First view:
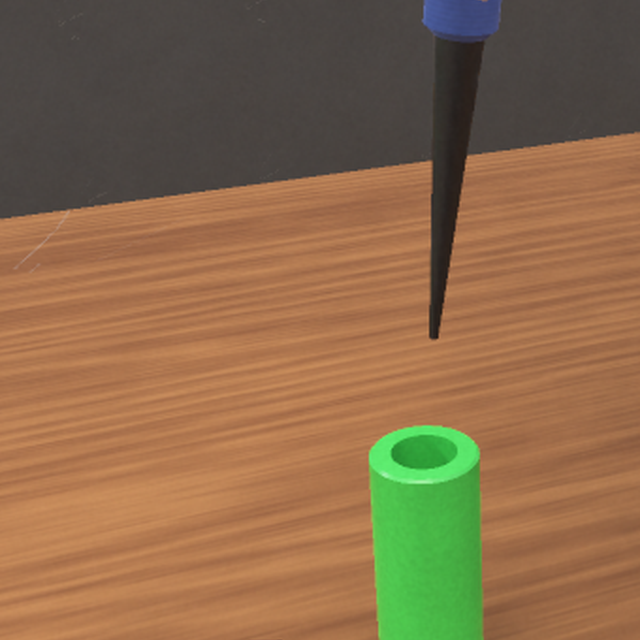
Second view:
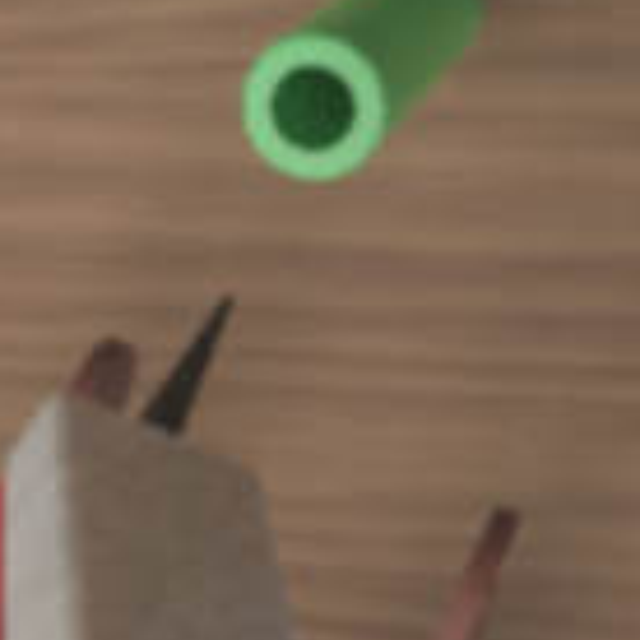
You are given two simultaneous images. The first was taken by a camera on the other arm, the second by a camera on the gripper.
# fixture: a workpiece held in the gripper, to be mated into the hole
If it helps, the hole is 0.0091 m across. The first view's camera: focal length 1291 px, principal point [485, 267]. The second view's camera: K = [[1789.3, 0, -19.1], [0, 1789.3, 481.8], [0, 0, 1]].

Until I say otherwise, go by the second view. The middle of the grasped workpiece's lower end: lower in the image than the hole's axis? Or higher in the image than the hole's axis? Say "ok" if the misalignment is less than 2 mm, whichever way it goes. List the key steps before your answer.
Leading end at [229, 298], hole at [312, 108]
Gap along the axis ≈ 22.7 mm
Pushed straight in, it lands at [298, 223]
Its miss has a component of 116.2 px toward the bottom of the picture
Scale that way ≈ 9.44 px/mm
Offset = 116.2 / 9.44 = 12.3 mm
=> lower
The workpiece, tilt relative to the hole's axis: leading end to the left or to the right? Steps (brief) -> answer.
Leading end at [229, 298]
20 mm back along its center line: [174, 400]
If it were straight, that would be at [154, 378]
The difference has a component of 20.1 px to the right
At about 11.24 px/mm, that's 20.1 / 11.24 = 1.8 mm
Its back end leans asin(1.8 / 20) = 5° that way, so its leading end points to the left
=> left
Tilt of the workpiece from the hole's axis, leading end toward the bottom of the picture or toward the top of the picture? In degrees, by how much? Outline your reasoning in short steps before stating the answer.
Leading end at [229, 298]
20 mm back along its center line: [174, 400]
If it were straight, that would be at [154, 378]
The difference has a component of 19.1 px toward the bottom of the picture
At about 10.65 px/mm, that's 19.1 / 10.65 = 1.8 mm
Its back end leans asin(1.8 / 20) = 5° that way, so its leading end points toward the top of the picture
=> 5 degrees up
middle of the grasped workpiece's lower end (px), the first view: [433, 337]
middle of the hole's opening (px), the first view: [424, 451]
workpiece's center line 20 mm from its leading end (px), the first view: [447, 182]
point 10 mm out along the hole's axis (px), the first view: [421, 385]
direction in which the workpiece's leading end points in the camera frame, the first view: [-0.09, 0.89, 0.44]
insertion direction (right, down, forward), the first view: [0.02, 0.92, 0.38]
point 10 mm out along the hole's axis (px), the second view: [283, 135]
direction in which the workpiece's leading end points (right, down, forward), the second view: [0.34, -0.52, 0.78]
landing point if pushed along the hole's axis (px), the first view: [439, 500]
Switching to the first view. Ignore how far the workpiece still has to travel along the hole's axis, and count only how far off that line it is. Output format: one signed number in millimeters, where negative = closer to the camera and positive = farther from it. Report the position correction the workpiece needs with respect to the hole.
12.2
